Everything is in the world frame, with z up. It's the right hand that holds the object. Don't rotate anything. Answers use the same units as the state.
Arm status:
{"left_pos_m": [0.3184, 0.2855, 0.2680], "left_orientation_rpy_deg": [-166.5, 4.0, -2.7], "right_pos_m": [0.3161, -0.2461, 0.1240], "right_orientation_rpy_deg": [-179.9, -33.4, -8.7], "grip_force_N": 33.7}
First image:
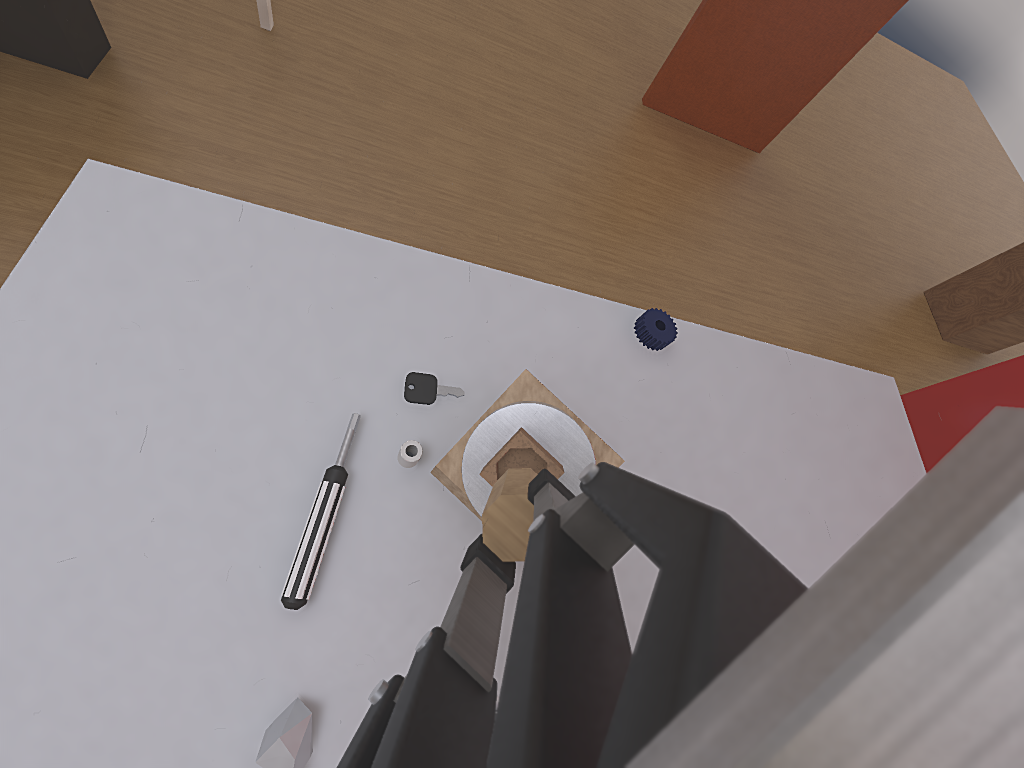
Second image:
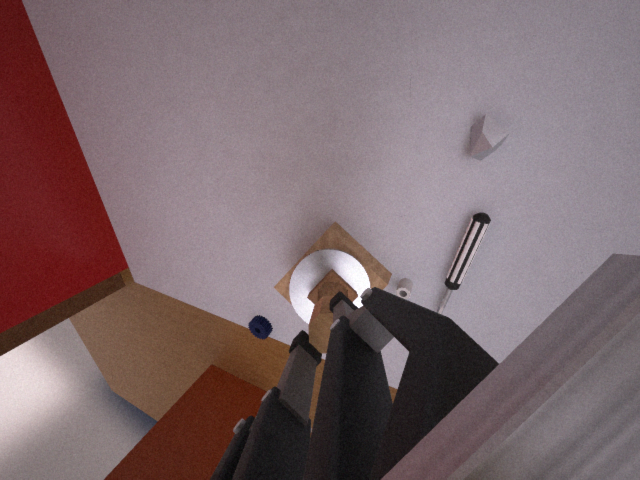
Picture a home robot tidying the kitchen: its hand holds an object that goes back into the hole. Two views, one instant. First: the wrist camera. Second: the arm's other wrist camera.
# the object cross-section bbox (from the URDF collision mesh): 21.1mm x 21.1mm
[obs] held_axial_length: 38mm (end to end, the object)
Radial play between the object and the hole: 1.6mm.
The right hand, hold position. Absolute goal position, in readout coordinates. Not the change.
[0.3161, -0.2461, 0.1240]
